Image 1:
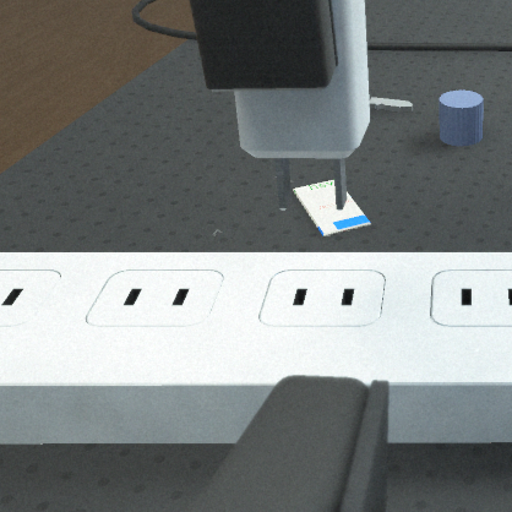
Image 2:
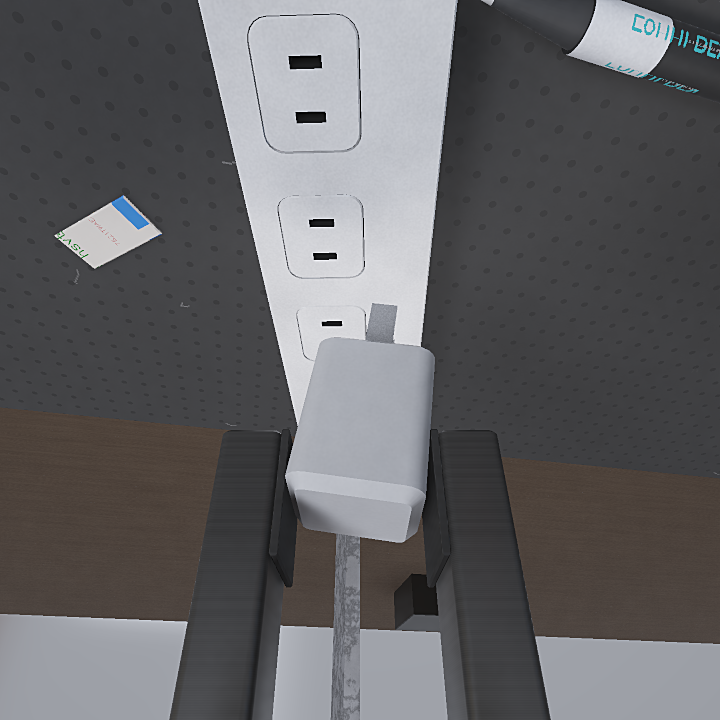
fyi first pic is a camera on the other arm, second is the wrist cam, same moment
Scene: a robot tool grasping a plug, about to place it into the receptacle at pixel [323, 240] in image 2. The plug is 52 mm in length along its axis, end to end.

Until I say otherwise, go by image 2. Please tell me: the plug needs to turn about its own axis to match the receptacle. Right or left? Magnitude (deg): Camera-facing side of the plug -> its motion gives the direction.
Left, 1 degree
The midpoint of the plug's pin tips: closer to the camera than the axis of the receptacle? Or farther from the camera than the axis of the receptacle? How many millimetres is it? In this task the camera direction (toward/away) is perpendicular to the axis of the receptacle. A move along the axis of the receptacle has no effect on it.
Closer, 4.2 mm
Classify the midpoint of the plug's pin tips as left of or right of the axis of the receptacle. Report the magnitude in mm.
Right, 17.5 mm
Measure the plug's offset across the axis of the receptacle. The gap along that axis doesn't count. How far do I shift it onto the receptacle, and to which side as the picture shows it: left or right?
17.5 mm to the left
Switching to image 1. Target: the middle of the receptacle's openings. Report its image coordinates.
(323,296)
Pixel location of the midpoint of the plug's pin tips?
(313,205)
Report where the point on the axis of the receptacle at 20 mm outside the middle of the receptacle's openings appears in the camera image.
(317,233)
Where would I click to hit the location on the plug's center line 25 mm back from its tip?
(305,98)
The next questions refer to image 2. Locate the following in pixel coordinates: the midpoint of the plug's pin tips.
(383,322)
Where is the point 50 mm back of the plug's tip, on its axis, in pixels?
(354,509)
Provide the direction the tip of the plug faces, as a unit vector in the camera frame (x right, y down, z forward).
[0.15, -0.77, 0.62]
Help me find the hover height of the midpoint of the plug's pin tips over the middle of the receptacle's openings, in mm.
38.9 mm
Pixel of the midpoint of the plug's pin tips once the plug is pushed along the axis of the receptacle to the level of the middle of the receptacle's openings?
(380,230)
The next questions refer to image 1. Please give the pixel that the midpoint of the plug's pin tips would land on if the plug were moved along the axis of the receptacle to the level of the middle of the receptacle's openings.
(327,339)
